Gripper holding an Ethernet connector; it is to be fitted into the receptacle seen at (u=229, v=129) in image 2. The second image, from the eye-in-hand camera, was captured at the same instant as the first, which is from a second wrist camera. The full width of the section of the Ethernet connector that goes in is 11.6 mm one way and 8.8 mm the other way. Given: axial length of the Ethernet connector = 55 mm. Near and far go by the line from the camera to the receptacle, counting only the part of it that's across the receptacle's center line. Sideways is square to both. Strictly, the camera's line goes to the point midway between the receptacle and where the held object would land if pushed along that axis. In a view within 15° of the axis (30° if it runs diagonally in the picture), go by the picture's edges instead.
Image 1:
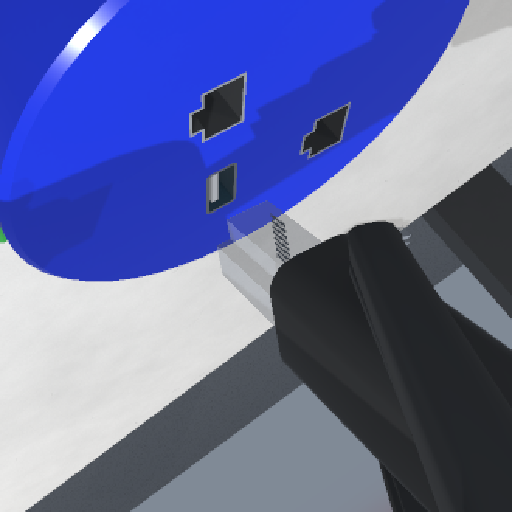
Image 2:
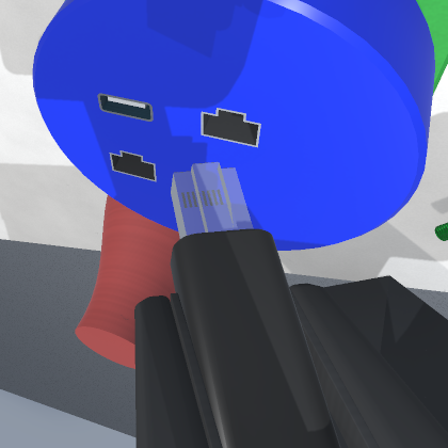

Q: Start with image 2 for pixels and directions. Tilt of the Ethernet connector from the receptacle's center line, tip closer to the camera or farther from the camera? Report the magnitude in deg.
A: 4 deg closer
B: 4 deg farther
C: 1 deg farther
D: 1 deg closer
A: B
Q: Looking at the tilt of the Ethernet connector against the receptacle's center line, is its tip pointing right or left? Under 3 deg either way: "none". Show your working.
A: Tip at [201, 179]
30 mm back along its center line: [240, 333]
If it were straight, that would be at [149, 320]
The difference has a component of 90.2 px right
At about 6.49 px/mm, that's 90.2 / 6.49 = 13.9 mm
Its tail end leans asin(13.9 / 30) = 28° that way, so its tip points left
Answer: left
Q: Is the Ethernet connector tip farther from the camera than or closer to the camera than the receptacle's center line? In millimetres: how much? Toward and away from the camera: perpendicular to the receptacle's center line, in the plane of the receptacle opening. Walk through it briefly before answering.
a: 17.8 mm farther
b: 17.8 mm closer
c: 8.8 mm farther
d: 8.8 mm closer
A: Image 2: tip at [201, 179], receptacle at [229, 129]
Image 1: tip at [252, 243], receptacle at [223, 108]
Let g be the gap along the axis, d the offset away from image 2's camera, and s the offset to the right in image 2
s ≈ -1.8 mm
In image 2 it looks 10.7 mm out along the axis: 0.76 g + 0.65 d + 0.01 s = 10.7
In image 1 it looks -8.4 mm across the axis (right is positive): 0.85 d + 0.53 s = -8.4
Solving: g = 21.6 mm, d = -8.8 mm
Answer: d
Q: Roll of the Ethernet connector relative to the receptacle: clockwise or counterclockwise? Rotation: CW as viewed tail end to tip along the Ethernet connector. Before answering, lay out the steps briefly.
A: Across its tip, its midline runs from [171, 181] to [231, 176]
Matched to the receptacle, that would run from [171, 183] to [232, 174]
So it's rolled about 6° clockwise
Answer: clockwise
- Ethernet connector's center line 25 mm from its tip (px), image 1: [370, 345]
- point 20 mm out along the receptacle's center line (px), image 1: [299, 205]
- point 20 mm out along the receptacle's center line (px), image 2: [204, 199]
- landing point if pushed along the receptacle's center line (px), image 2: [230, 101]
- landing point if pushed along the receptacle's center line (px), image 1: [174, 134]
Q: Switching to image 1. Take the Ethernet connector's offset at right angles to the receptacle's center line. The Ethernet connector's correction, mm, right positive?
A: 8.5 mm
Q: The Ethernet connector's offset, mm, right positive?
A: -8.5 mm
